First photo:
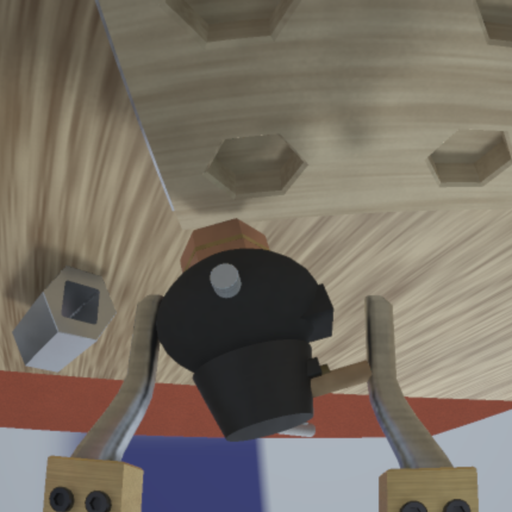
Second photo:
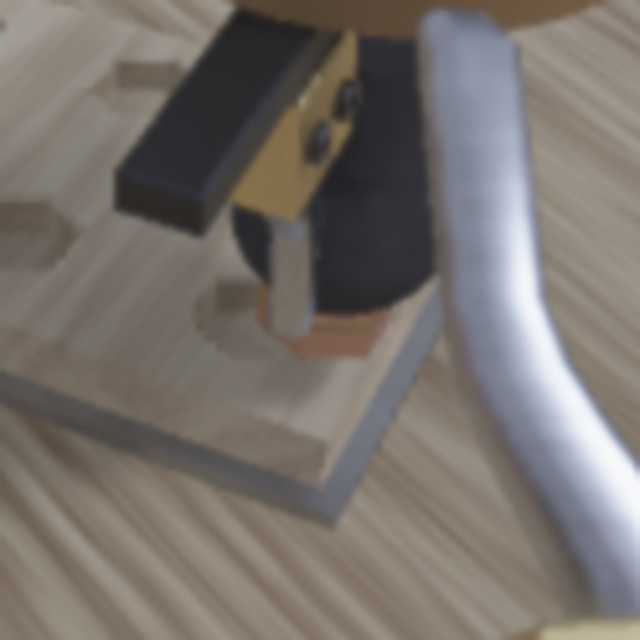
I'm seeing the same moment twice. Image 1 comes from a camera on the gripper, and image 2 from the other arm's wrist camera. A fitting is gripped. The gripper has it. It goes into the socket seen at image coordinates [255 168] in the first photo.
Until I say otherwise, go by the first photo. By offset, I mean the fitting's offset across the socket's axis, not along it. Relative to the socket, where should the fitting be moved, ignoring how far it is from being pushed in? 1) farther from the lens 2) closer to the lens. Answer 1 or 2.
2

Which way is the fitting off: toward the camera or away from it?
Away from the camera, 14 mm.

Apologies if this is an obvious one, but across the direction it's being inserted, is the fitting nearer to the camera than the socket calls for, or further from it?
further

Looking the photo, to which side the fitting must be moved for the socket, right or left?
Right

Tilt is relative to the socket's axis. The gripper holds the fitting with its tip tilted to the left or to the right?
The tip is tilted to the left.

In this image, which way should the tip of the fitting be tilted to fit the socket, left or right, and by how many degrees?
Right, 11 degrees
